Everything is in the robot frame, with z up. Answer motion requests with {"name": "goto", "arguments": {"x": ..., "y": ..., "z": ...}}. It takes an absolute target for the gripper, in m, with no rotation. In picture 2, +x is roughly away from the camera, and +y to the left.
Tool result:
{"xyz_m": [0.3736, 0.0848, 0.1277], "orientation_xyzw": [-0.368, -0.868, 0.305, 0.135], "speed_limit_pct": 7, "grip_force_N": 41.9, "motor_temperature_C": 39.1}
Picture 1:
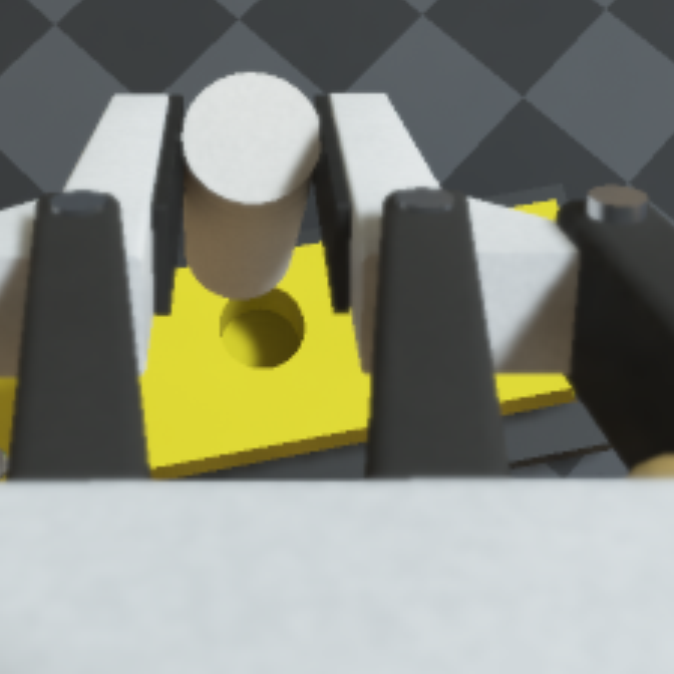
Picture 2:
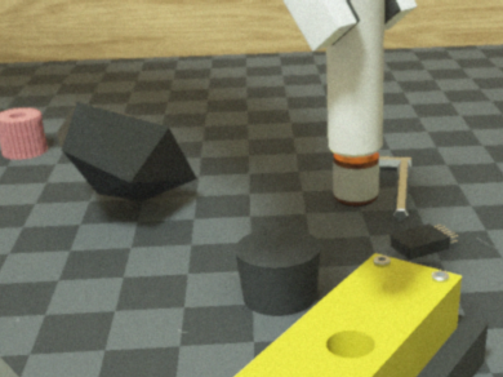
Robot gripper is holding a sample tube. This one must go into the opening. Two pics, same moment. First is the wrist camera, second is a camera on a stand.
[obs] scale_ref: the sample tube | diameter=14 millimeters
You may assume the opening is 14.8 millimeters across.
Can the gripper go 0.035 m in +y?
{"name": "goto", "arguments": {"x": 0.3736, "y": 0.1198, "z": 0.1277}}
